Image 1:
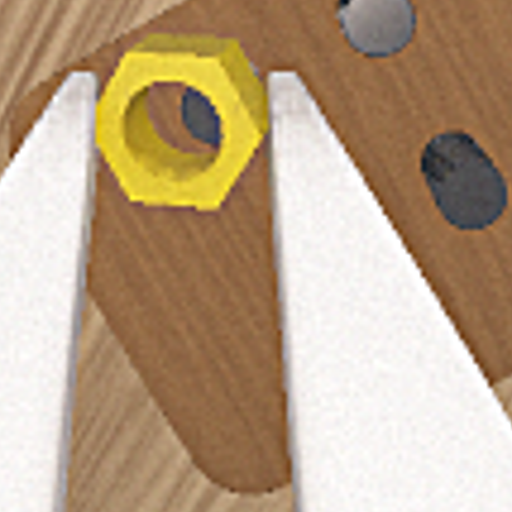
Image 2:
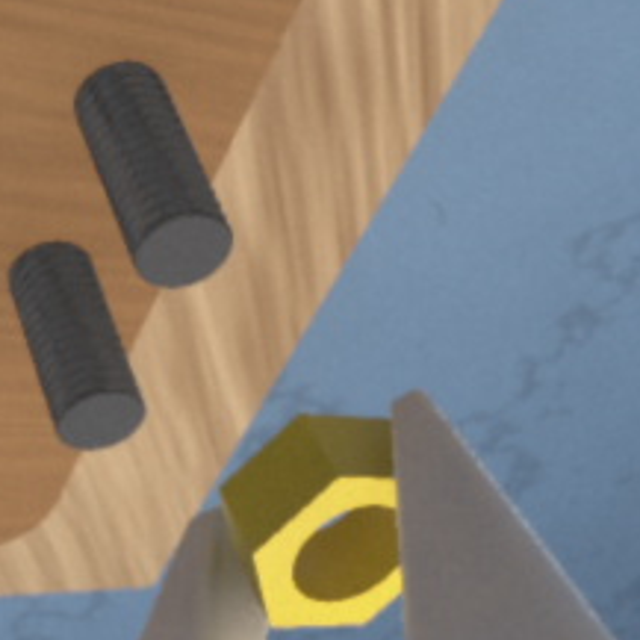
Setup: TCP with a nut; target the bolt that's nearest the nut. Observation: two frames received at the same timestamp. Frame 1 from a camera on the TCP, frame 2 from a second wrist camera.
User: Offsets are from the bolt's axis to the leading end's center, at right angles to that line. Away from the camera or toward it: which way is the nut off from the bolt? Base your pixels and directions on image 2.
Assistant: away

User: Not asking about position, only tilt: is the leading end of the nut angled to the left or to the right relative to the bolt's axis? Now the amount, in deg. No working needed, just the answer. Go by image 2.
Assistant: Left, 6°

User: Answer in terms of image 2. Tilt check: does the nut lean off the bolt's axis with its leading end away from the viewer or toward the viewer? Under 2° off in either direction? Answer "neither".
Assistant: Away

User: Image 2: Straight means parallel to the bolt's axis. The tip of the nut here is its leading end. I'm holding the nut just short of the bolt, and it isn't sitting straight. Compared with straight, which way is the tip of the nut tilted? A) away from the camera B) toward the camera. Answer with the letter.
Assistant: A

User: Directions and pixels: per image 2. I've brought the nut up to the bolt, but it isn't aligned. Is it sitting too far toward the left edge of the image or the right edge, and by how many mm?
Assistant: The right edge, 2.7 mm

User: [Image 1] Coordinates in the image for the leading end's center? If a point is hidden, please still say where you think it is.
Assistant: (193, 107)

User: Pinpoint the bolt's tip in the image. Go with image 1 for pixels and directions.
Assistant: (217, 110)

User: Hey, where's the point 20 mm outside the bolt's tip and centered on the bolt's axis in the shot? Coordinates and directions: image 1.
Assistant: (206, 133)

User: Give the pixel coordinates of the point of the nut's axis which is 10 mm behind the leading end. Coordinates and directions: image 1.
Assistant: (172, 130)

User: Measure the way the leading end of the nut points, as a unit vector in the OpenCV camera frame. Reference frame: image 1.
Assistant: [0.26, -0.27, 0.93]

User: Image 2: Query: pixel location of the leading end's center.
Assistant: (312, 488)

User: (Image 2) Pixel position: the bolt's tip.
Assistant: (184, 253)

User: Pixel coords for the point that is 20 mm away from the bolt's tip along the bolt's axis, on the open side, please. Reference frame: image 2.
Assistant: (241, 387)

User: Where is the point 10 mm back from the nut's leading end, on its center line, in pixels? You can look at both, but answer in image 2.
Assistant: (351, 553)

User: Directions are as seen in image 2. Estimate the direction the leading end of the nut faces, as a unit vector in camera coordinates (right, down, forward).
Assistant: [-0.40, -0.63, 0.67]

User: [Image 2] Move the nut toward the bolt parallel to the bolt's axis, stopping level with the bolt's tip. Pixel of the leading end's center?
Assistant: (217, 271)

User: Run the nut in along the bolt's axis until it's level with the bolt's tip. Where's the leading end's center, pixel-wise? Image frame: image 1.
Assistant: (213, 75)
